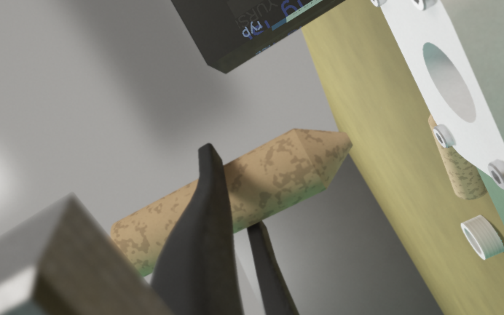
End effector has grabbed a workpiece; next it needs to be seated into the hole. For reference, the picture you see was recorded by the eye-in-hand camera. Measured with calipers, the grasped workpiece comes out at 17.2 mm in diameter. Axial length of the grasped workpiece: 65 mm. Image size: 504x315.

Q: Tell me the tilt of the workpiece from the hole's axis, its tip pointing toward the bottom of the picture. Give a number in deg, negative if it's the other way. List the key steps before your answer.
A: Tip at [349, 138]
50 mm back along its center line: [174, 226]
If it were straight, that would be at [176, 230]
The difference has a component of 3.9 px toward the top of the picture
At about 3.7 px/mm, that's 3.9 / 3.7 = 1.1 mm
Its tail end leans asin(1.1 / 50) = 1° that way, so its tip points toward the bottom of the picture
Answer: 1

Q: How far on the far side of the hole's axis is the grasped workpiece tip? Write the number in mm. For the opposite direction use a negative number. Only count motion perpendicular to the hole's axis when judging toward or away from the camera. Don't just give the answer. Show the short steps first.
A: Tip at [349, 138], hole at [448, 82]
Gap along the axis ≈ 22.7 mm
Pushed straight in, it lands at [442, 89]
Its miss has a component of 8.5 px to the far side
Scale that way ≈ 1.3 px/mm
Offset = 8.5 / 1.3 = 6.5 mm
Answer: 6.5
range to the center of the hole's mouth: 11.9 cm
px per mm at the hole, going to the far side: 1.4
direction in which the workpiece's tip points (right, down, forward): [0.85, -0.45, -0.27]
